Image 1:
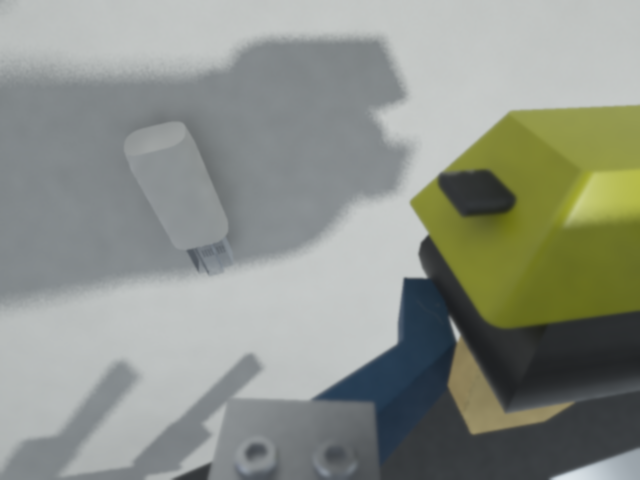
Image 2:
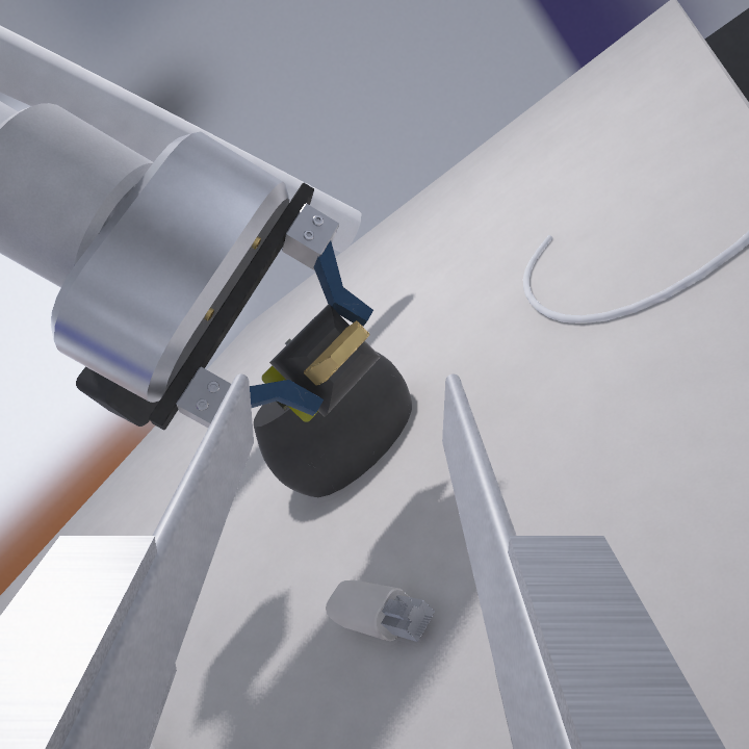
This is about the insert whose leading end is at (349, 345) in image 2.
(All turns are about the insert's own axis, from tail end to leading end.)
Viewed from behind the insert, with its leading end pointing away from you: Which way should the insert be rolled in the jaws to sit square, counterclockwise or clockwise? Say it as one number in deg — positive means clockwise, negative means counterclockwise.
14
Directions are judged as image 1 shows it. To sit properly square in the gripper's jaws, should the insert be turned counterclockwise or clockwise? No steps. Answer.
Clockwise
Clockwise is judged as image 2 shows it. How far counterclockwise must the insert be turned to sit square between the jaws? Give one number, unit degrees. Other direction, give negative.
14
